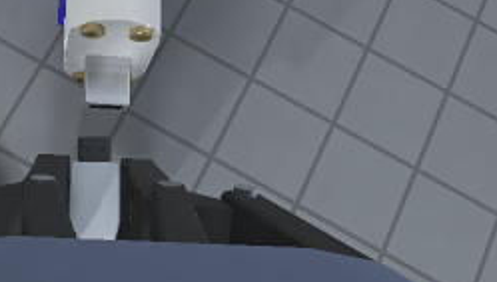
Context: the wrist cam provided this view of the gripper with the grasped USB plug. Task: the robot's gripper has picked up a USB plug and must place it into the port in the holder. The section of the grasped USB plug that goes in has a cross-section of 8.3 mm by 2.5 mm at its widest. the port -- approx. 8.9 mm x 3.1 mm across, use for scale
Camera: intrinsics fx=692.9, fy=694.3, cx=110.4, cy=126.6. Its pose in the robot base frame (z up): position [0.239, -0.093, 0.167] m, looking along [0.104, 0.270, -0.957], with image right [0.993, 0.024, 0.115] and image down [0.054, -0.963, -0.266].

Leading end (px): [94, 138]
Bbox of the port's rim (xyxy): [88, 104, 123, 109]
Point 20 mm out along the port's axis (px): [104, 185]
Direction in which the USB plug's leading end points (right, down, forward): [0.01, -0.97, 0.26]
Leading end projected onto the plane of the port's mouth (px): [95, 110]

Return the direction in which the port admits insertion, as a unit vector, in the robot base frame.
[0.00, 1.00, 0.00]

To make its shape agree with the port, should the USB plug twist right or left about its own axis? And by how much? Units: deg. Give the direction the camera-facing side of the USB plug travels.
Can't tell exactly from this view: somewhere between 10° left and 19° right. I'd look again from closer, or from another side.

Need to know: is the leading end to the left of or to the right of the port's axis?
Left

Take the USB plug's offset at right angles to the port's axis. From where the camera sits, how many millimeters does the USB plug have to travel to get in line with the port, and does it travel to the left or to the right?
2.7 mm, to the right

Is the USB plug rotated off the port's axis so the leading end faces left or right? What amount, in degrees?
1° left
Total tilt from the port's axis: 1°
